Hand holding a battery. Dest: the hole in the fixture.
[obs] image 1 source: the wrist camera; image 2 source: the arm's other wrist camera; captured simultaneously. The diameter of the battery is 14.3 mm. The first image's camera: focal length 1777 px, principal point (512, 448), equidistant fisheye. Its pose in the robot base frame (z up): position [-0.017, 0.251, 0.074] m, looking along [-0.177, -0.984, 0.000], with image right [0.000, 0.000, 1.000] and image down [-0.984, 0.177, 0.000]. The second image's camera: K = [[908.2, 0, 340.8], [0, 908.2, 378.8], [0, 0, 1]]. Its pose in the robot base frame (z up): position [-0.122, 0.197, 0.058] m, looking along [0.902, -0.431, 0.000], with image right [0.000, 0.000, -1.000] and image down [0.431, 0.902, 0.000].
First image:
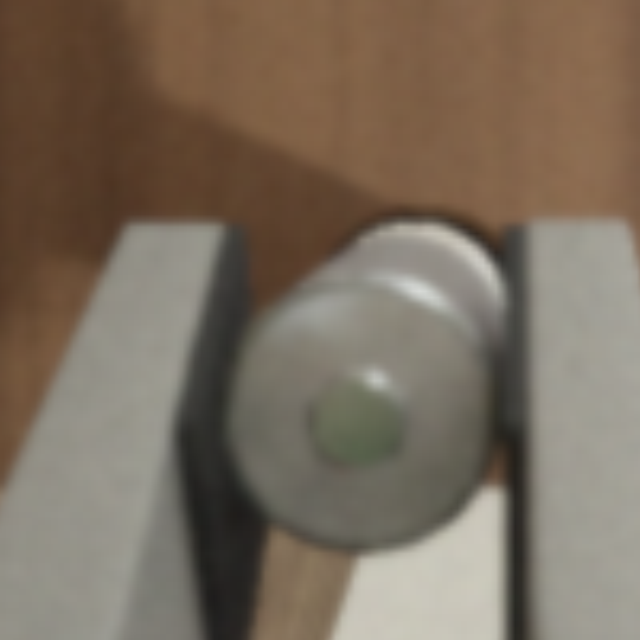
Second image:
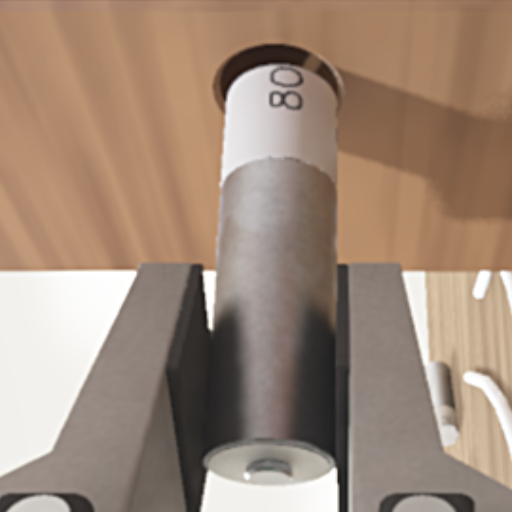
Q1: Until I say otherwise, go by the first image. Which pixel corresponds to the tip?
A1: (413, 314)
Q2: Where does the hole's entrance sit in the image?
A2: (422, 312)
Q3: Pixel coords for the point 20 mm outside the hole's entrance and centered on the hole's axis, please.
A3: (407, 342)
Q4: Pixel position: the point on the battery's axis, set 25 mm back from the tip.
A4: (392, 355)
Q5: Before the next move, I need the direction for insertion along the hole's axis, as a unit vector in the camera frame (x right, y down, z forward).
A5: [0.00, -0.18, 0.98]
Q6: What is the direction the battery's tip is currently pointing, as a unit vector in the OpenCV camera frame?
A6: [0.00, -0.18, 0.98]
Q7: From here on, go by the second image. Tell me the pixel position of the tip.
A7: (282, 103)
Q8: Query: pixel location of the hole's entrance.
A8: (278, 93)
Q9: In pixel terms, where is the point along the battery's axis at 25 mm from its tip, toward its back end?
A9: (276, 266)
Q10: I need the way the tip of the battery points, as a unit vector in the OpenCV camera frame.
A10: [0.00, -0.90, 0.43]
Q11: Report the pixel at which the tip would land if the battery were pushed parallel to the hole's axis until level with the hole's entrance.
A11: (283, 93)
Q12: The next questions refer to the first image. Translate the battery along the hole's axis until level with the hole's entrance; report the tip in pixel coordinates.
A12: (414, 312)
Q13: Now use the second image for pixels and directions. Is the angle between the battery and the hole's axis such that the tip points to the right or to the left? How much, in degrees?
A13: 0 degrees
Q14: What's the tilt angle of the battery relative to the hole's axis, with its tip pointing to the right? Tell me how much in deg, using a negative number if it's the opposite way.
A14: 0
